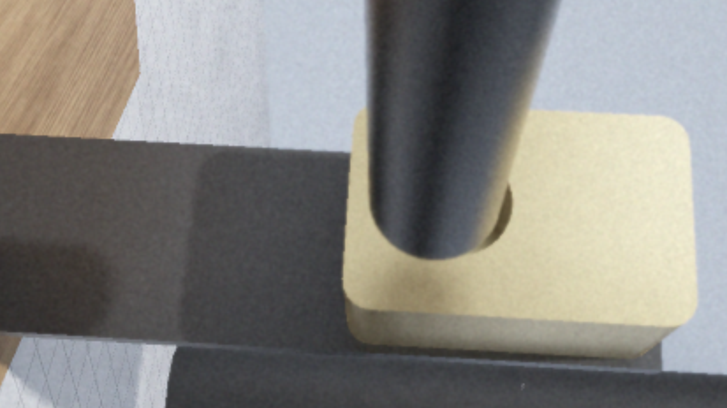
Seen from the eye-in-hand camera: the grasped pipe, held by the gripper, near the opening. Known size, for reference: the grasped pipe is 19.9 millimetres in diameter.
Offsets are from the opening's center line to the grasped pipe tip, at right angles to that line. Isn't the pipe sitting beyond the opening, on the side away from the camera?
No

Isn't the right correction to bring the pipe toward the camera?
No

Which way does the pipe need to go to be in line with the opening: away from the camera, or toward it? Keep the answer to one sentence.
It needs to go away from the camera.

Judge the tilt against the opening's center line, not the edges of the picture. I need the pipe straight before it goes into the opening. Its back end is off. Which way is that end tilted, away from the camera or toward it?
Away from the camera.

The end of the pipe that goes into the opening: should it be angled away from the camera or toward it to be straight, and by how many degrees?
Away from the camera, 3°

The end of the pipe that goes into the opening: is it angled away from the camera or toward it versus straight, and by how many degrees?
Toward the camera, 3°

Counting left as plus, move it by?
-3.7 mm
